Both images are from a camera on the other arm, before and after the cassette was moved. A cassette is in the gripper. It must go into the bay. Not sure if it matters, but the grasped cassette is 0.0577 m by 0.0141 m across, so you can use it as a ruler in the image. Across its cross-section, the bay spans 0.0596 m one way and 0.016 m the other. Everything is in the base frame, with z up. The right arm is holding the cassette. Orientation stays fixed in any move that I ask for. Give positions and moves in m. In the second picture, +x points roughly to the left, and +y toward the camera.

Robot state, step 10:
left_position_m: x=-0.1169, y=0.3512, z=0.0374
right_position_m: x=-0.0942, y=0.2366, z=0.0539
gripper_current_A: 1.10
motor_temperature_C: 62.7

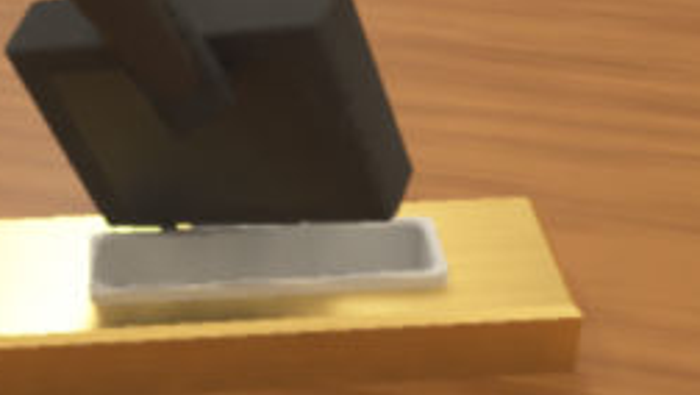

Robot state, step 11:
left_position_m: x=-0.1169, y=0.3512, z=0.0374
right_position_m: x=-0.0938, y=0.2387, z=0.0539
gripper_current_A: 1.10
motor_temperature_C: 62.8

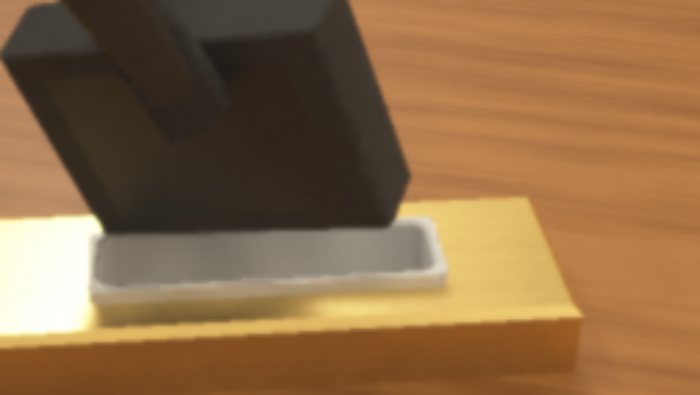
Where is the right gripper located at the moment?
x=-0.0938, y=0.2387, z=0.0539
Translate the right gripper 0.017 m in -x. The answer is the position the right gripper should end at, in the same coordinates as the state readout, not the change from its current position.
x=-0.1108, y=0.2387, z=0.0539
